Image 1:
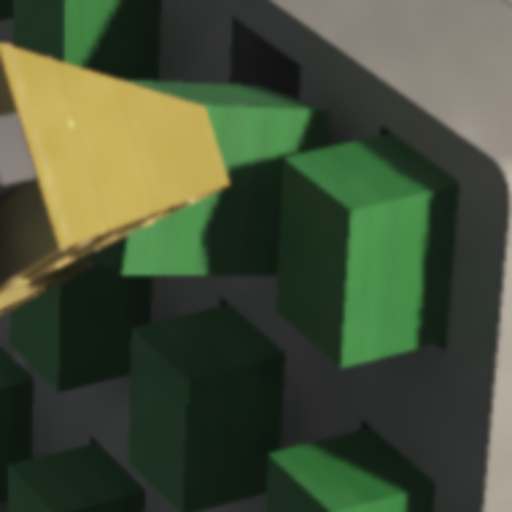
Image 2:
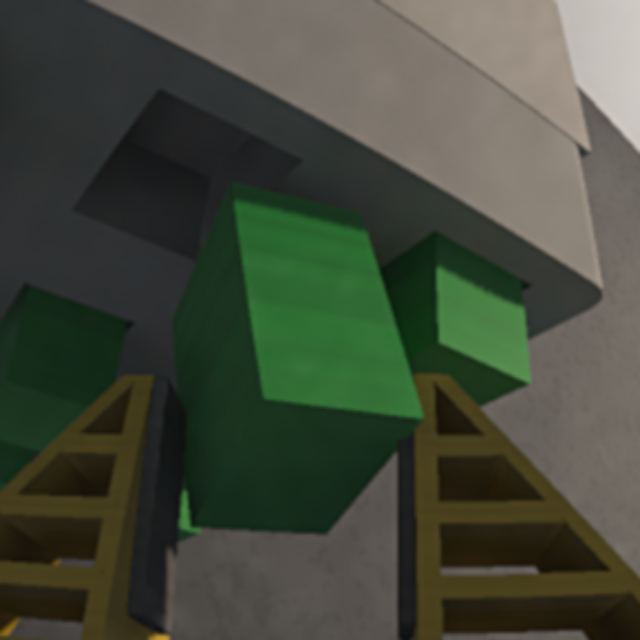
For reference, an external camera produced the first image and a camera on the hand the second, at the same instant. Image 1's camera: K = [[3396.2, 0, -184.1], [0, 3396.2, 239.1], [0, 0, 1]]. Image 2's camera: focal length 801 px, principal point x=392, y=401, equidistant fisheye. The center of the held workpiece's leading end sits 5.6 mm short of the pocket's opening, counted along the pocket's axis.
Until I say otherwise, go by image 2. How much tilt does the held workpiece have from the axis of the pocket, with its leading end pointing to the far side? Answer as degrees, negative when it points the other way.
13
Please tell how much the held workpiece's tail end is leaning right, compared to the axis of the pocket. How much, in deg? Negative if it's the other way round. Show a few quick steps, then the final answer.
Leading end at x=261, y=267
30 mm back along its center line: x=294, y=450
If it were straight, that would be at x=242, y=475
The difference has a component of 44.5 px right
At about 8.55 px/mm, that's 44.5 / 8.55 = 5.2 mm
Its tail end leans asin(5.2 / 30) = 10° that way, so its leading end points left
=> 10
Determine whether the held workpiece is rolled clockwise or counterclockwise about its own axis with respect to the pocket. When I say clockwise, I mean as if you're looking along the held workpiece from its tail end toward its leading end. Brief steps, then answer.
Across its leading end, its midline runs from x=198, y=255 to x=321, y=279
Matched to the pocket, that would run from x=204, y=246 to x=315, y=287
So it's rolled about 11° counterclockwise
=> counterclockwise
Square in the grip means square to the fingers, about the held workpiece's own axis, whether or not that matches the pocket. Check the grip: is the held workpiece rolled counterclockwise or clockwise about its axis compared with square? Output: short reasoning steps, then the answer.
Across its leading end, its midline runs from x=198, y=255 to x=321, y=279
Square in the fingers, that would run from x=196, y=279 to x=326, y=256
So it's rolled about 28° clockwise
=> clockwise
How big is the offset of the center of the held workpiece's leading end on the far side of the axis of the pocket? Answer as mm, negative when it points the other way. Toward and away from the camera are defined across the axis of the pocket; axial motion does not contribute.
8.2
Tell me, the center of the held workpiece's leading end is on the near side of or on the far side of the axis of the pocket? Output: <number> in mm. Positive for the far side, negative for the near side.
8.2
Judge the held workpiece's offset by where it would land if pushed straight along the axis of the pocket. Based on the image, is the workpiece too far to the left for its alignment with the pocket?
No
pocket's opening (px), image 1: x=262, y=121
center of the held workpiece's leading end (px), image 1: x=280, y=180
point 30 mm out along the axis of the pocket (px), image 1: x=91, y=159
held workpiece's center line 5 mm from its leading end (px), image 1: x=253, y=179
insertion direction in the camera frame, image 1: [0.91, -0.21, 0.35]
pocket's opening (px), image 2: x=179, y=185
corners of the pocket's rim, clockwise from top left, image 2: x=158, y=88, x=303, y=160, x=196, y=261, x=71, y=210
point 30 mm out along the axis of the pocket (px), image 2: x=142, y=390
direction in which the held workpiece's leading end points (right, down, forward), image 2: [-0.23, -0.79, 0.57]
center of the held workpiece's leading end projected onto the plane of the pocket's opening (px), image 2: x=265, y=235
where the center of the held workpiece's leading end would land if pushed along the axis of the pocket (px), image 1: x=312, y=172
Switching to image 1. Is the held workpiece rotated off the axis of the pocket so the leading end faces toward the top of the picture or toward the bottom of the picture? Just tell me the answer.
down
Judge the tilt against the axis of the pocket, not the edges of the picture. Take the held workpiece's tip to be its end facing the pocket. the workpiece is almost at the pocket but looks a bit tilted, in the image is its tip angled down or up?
its tip is angled down.
